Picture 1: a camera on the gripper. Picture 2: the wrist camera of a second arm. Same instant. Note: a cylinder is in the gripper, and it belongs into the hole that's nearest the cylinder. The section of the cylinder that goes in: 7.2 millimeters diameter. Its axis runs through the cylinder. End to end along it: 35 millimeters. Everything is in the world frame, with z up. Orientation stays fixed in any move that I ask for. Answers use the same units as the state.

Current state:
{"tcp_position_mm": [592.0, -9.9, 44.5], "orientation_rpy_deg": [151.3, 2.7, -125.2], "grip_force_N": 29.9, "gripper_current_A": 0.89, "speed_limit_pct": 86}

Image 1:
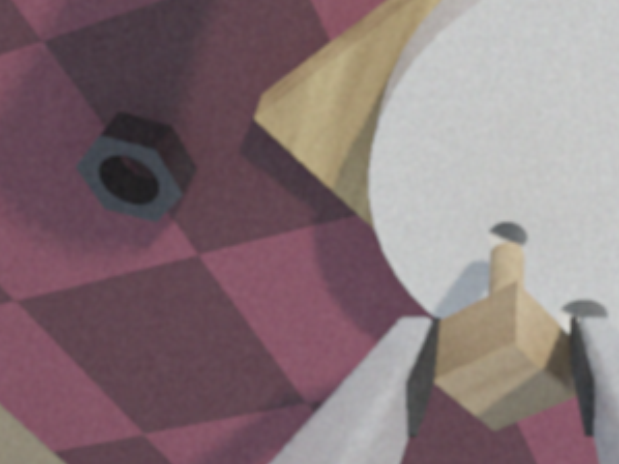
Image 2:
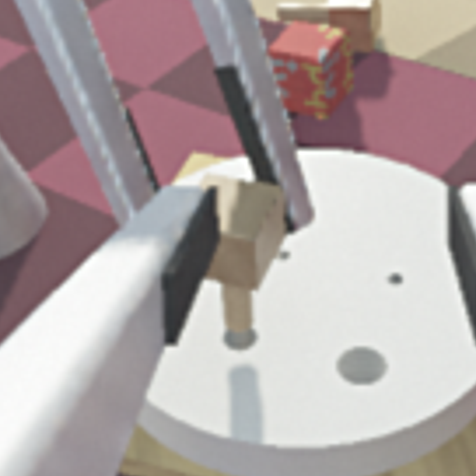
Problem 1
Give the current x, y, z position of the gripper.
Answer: [592.0, -9.9, 44.5]
